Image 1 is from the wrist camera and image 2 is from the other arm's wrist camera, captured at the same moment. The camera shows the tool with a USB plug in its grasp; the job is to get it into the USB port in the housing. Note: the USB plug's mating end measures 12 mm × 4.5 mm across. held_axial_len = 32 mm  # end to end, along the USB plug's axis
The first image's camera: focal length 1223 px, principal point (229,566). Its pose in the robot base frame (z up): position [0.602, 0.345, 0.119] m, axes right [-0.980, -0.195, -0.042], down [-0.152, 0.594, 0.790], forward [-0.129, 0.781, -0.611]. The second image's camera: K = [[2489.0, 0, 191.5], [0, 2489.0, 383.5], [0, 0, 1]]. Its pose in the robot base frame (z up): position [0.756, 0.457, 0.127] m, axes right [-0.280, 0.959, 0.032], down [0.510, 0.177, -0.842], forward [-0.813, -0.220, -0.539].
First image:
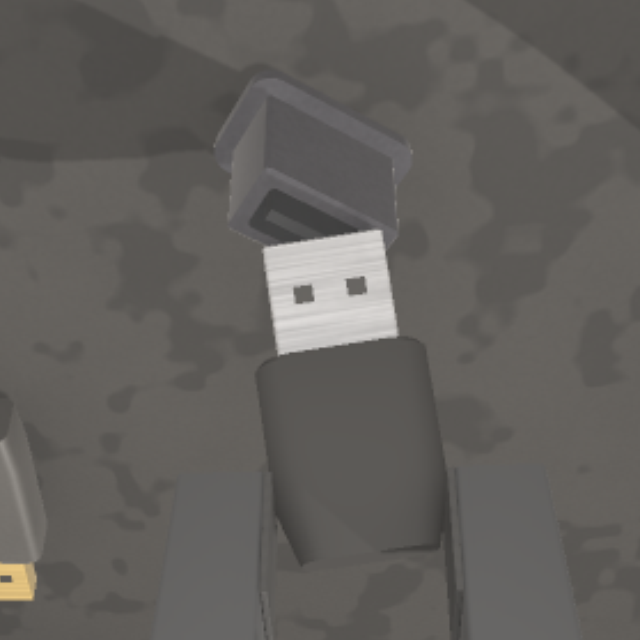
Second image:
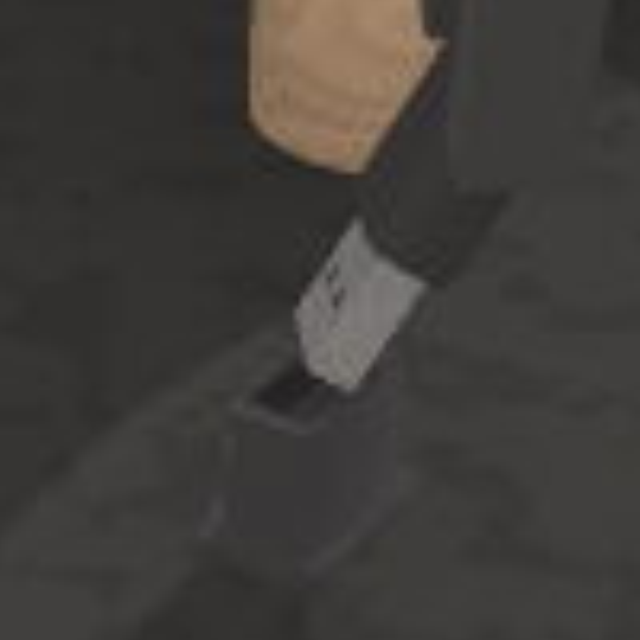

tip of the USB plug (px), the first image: (321,246)
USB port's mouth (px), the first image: (313,232)
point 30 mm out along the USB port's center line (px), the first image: (313,447)
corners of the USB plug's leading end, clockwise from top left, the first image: (262,246), (381,227), (379,246), (264,264)
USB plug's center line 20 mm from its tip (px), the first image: (351,435)
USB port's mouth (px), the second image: (317,376)
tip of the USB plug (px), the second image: (322,353)
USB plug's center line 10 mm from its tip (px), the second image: (385,257)
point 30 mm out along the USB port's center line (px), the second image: (339,50)
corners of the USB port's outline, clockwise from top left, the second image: (250,400), (328,334), (381,353), (304,420)
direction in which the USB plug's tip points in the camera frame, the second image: [-0.50, 0.79, 0.35]
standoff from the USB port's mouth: 1.8 mm
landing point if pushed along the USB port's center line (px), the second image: (321,371)
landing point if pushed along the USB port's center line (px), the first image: (321,234)

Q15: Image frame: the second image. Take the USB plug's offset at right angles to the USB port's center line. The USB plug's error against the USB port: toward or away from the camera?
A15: Away

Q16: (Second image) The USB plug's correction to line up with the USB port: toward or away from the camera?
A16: Toward

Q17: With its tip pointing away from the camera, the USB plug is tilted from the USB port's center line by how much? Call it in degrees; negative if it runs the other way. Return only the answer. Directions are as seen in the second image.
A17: -11

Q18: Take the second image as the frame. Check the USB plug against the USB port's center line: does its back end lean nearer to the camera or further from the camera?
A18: further

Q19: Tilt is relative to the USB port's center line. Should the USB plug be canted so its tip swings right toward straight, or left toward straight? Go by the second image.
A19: Right

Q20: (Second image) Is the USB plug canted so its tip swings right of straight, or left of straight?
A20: Left

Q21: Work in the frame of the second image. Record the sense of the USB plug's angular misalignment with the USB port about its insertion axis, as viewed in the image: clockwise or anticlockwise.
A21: anticlockwise

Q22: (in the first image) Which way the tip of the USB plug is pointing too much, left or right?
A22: It points too much to the left.

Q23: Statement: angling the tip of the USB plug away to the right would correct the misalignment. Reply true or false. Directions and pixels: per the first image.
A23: true
